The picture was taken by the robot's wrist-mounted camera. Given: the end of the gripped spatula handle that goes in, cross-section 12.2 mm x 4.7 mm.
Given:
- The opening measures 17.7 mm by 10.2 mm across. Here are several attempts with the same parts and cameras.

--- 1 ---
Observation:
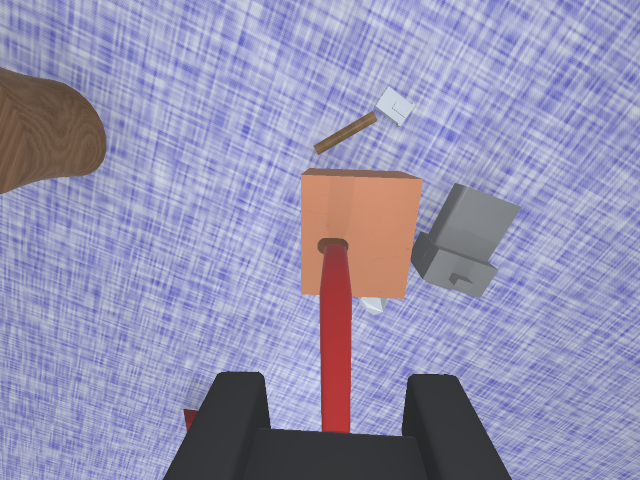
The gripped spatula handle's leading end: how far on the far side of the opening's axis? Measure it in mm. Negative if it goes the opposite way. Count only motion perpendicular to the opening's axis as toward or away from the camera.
-0.8
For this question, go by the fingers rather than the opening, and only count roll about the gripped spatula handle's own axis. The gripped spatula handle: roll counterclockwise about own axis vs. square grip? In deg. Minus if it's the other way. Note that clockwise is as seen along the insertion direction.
-3
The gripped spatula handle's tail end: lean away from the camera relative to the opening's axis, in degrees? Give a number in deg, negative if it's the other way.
0
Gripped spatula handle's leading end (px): (335, 246)
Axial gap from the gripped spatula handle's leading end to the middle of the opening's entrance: 2.6 mm

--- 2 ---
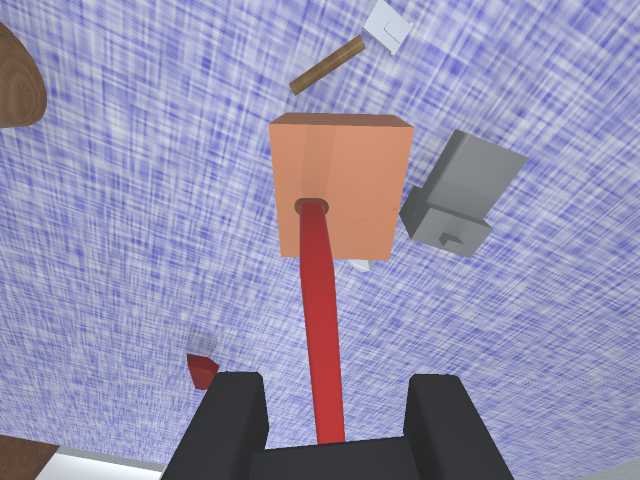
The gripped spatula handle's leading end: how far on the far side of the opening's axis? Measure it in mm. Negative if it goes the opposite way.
-2.2
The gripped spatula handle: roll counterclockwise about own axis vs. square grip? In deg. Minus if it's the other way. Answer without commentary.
-3
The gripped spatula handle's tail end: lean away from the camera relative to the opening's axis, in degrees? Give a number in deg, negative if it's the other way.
3
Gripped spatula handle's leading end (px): (311, 203)
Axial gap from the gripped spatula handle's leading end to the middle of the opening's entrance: 0.6 mm
